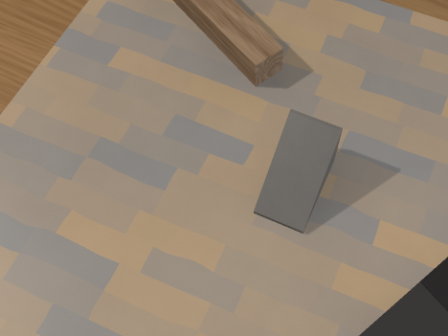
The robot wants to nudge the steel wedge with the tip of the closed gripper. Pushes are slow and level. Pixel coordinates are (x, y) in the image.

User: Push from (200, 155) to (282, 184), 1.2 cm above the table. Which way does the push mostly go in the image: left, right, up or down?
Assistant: right

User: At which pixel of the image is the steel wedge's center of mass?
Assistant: (301, 166)

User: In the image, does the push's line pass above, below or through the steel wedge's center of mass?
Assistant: Below it

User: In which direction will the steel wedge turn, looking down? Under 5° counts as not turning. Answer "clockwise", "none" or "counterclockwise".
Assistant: counterclockwise
